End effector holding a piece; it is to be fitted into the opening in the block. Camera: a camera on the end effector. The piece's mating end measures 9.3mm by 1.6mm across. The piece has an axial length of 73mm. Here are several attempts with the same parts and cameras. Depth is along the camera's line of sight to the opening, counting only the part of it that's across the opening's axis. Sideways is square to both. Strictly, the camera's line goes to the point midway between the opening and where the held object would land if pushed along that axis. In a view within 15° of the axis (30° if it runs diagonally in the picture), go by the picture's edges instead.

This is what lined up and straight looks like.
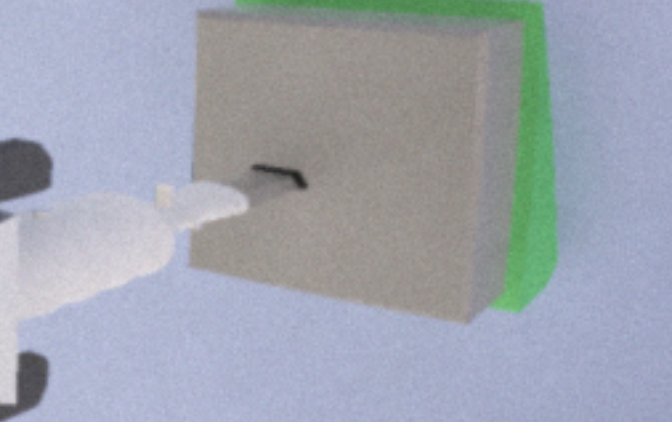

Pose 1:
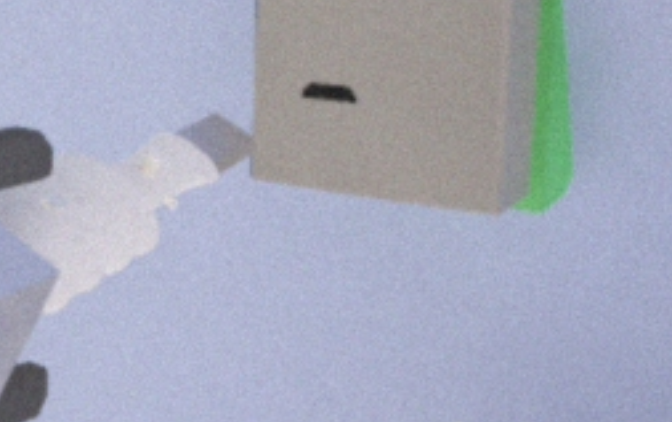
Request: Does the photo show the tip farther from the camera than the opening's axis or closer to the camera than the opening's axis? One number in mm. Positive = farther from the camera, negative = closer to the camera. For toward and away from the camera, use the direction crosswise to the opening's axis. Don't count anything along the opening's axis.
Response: 0.9

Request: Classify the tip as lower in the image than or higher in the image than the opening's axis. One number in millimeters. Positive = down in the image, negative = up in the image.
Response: 1.4

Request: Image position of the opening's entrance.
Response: [328, 92]

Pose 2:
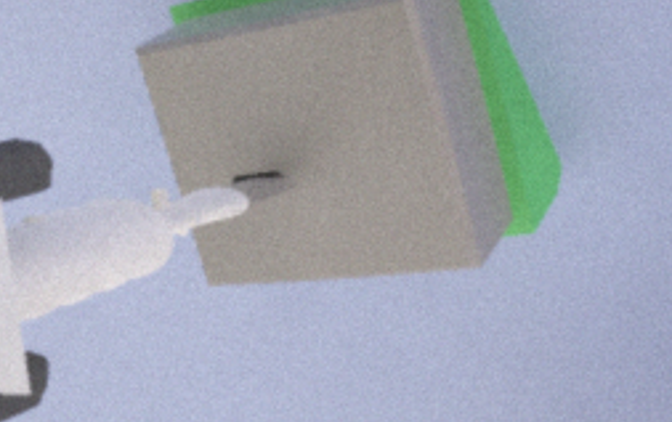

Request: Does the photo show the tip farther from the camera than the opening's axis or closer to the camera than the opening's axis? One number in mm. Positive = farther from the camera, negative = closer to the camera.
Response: -2.9

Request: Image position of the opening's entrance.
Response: [258, 182]

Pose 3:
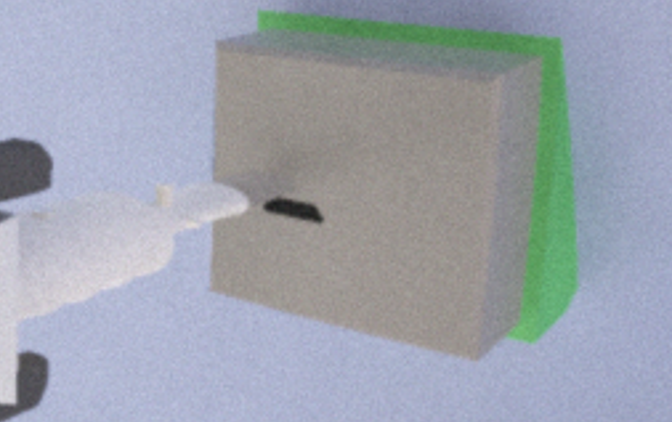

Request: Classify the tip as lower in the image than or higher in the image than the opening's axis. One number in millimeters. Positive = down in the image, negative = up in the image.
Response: -5.3

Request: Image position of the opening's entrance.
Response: [293, 208]

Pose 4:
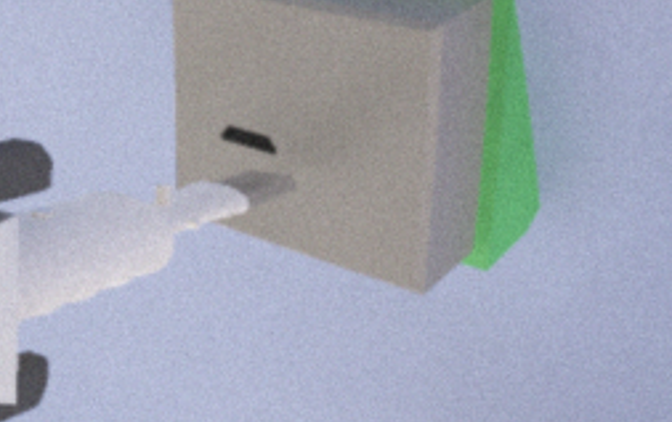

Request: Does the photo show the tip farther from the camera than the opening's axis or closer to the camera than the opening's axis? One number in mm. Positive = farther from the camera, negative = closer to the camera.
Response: -4.4

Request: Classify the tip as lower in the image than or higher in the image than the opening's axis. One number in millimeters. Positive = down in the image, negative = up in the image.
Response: 6.5

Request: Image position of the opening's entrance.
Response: [248, 138]

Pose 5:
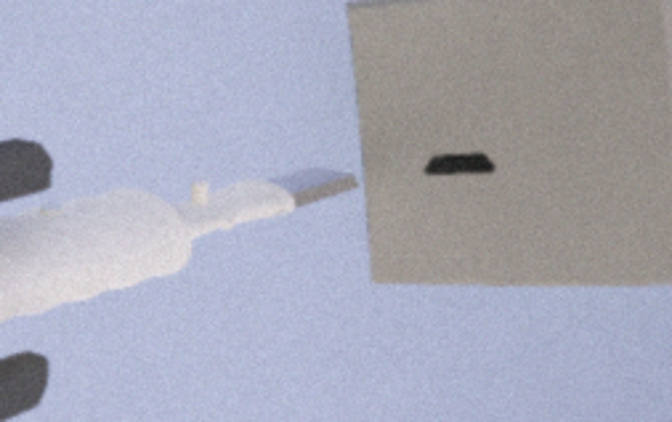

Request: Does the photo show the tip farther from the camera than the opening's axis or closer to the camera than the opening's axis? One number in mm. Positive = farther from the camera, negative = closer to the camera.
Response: 16.0

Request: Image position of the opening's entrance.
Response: [459, 164]

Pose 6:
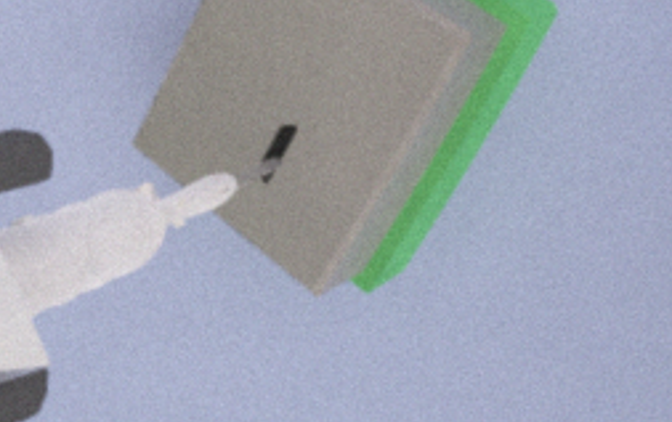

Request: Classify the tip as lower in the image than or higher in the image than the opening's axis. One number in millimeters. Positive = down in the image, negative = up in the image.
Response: 1.8

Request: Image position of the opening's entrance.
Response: [275, 151]

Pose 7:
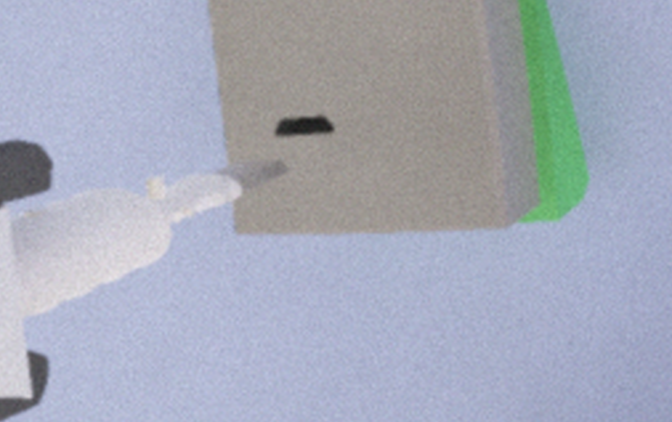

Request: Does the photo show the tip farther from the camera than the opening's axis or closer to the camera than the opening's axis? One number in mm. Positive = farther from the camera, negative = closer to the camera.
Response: 1.8

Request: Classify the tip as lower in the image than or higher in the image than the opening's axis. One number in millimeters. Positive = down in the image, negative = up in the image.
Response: 3.6

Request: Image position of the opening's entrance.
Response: [303, 126]
